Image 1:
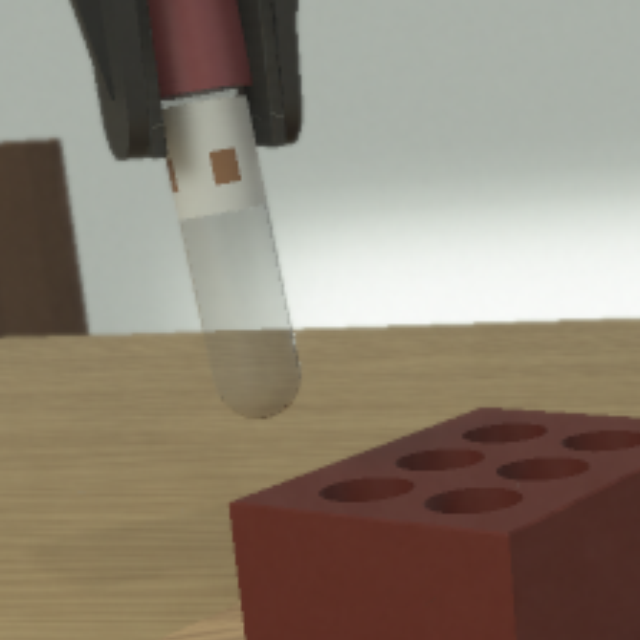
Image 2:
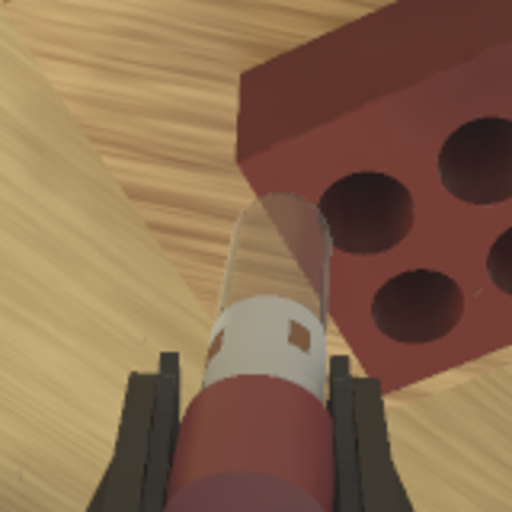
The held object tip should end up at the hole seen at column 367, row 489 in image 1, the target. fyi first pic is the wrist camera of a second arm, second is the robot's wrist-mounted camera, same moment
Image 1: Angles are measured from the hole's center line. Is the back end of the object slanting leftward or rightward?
It slants leftward.

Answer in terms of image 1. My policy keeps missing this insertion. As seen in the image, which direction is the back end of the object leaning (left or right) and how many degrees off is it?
Left, 5 degrees

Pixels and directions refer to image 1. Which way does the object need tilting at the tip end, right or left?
Left

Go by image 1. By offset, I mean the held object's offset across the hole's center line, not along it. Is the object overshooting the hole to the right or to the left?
left

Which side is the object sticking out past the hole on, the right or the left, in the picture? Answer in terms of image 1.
left

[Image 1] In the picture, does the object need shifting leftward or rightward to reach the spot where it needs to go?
It needs shifting rightward.

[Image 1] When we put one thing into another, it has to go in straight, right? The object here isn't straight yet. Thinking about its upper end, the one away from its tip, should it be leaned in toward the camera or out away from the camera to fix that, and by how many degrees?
In toward the camera, 3 degrees.
